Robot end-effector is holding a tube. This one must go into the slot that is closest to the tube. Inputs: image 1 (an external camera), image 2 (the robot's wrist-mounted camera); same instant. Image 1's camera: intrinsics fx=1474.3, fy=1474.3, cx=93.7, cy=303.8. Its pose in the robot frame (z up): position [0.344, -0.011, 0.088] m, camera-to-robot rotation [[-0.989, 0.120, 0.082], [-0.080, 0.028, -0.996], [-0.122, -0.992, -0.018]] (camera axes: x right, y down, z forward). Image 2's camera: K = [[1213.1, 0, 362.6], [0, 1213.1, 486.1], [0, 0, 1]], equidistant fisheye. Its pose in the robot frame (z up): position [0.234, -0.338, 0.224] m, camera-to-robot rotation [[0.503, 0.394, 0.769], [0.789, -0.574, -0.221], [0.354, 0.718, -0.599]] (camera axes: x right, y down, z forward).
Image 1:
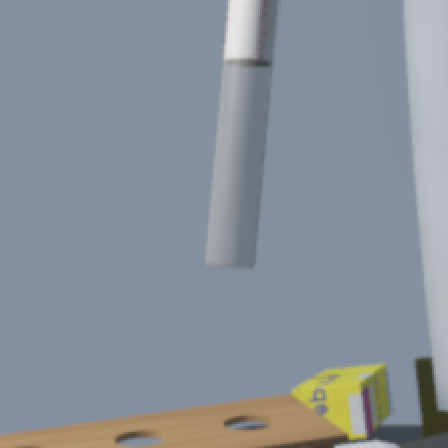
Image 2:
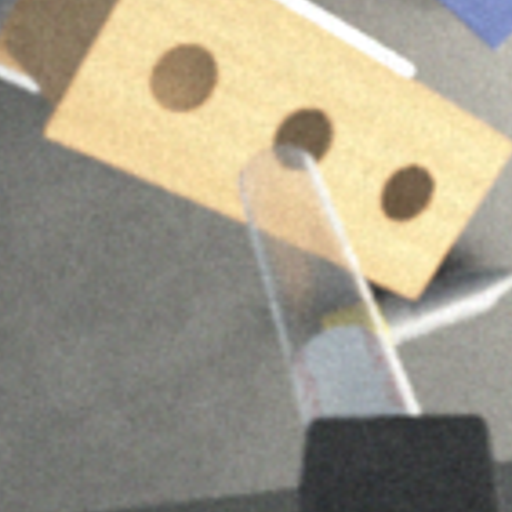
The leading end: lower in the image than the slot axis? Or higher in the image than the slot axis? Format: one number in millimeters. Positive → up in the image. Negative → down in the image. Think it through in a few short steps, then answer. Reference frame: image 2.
Leading end at (277, 178), slot at (184, 78)
Gap along the axis ≈ 37.5 mm
Pushed straight in, it lands at (184, 95)
Its miss has a component of 17.4 px down in the image
Scale that way ≈ 5.49 px/mm
Offset = 17.4 / 5.49 = 3.2 mm
Answer: -3.2
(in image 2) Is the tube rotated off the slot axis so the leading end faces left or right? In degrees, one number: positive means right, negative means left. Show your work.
Leading end at (277, 178)
50 mm back along its center line: (346, 377)
If it were straight, that would be at (462, 349)
The difference has a component of 112.1 px left
At about 8.2 px/mm, that's 112.1 / 8.2 = 13.7 mm
Its rear end leans asin(13.7 / 50) = 16° that way, so its leading end points right
Answer: 16
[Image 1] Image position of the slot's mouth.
(249, 422)
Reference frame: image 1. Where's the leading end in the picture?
(229, 267)
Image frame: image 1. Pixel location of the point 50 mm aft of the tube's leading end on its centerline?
(249, 56)
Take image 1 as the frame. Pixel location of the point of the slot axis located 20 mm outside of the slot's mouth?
(244, 341)
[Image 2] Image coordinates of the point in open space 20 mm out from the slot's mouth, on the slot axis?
(230, 117)
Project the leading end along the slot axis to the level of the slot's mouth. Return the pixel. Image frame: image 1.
(238, 420)
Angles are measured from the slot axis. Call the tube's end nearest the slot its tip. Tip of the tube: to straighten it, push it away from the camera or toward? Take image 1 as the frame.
Away
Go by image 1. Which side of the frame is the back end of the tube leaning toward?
Right
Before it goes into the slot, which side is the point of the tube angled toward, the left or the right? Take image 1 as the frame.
It's angled toward the left.
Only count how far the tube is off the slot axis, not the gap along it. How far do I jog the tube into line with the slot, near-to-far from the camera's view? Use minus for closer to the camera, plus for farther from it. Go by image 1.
-2.0 mm
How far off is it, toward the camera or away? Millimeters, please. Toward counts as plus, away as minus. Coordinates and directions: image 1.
-2.0 mm
